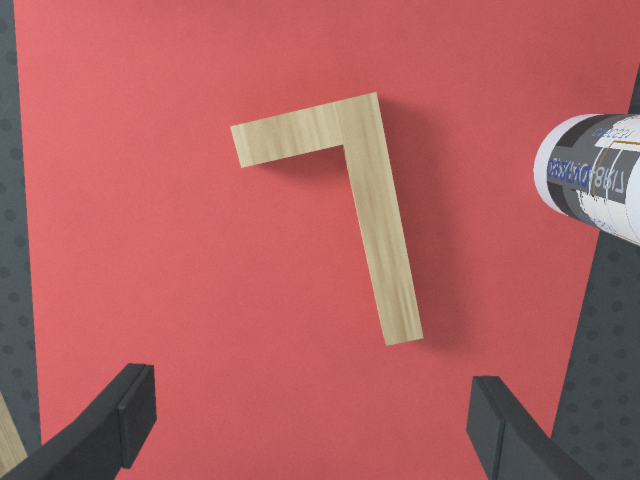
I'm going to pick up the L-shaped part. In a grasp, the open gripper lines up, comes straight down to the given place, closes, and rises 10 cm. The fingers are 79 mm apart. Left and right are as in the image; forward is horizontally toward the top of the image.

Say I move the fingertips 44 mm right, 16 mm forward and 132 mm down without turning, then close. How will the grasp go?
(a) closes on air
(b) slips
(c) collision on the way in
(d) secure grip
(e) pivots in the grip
d
